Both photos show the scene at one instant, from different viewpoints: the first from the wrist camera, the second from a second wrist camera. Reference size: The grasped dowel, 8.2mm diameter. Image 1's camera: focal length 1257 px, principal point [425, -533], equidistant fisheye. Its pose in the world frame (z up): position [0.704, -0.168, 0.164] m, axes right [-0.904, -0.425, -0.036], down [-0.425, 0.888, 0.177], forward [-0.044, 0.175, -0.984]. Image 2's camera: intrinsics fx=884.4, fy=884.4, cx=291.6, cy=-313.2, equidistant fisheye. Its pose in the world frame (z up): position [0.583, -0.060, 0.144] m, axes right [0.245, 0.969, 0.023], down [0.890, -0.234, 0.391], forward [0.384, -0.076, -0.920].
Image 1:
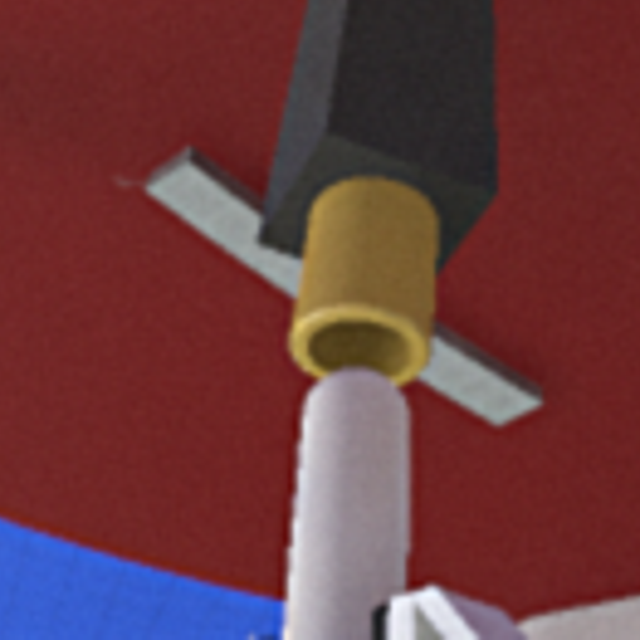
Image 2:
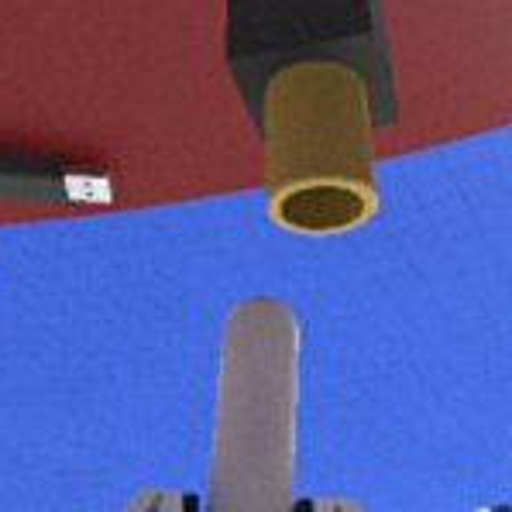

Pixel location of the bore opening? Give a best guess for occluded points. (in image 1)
[360, 352]
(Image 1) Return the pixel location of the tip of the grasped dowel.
[358, 380]
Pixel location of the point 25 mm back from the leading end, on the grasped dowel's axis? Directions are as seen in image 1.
[345, 626]
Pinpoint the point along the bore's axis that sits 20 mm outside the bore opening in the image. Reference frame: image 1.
[342, 523]
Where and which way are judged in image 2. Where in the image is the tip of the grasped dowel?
[263, 300]
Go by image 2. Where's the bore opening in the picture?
[322, 208]
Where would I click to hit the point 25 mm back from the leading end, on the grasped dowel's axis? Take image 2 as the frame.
[250, 502]
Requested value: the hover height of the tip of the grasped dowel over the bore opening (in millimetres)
10.1 mm
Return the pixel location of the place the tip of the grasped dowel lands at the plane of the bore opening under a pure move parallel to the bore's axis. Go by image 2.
[262, 229]
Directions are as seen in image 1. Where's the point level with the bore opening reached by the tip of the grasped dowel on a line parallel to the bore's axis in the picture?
[366, 296]
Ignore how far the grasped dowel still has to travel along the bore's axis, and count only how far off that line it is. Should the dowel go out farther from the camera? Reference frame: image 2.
No
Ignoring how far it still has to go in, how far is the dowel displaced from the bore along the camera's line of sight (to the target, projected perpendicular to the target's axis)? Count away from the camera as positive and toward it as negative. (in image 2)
+4.6 mm
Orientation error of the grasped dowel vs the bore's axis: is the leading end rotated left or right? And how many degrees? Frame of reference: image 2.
right, 3°
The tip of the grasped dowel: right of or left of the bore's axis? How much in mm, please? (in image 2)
left, 7.0 mm
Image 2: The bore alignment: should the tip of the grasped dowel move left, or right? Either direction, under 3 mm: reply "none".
right
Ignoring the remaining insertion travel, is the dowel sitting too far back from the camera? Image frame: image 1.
No.
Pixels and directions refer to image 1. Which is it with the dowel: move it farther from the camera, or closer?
Move it farther from the camera, 8.3 mm.
